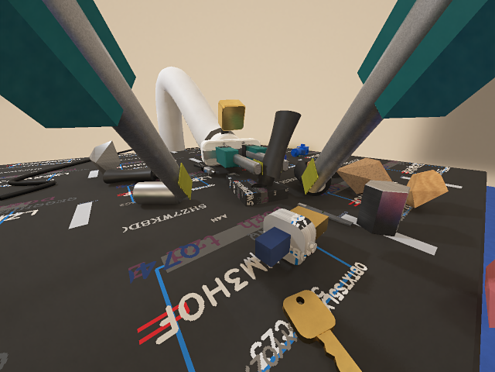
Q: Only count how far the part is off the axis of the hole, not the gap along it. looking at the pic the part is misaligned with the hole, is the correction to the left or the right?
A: to the left
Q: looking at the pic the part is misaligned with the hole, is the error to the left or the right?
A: to the right
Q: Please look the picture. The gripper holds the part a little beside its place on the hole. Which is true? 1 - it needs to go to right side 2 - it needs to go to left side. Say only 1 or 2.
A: 2
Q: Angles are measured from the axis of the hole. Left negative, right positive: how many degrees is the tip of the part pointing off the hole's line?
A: -16.6°
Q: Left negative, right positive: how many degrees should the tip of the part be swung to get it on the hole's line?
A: 16.6°
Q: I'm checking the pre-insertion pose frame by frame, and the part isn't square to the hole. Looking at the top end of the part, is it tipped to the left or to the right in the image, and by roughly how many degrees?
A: To the right, about 16.6°
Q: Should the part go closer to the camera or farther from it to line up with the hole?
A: Farther
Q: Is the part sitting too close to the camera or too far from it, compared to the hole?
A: Too close
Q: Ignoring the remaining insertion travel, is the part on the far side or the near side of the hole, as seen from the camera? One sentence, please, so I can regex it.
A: It is on the near side.
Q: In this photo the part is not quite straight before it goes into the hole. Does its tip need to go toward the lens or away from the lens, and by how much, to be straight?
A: Away from the lens, 8.8°
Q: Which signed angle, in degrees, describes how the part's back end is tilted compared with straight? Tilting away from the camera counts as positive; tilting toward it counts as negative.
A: +8.8°
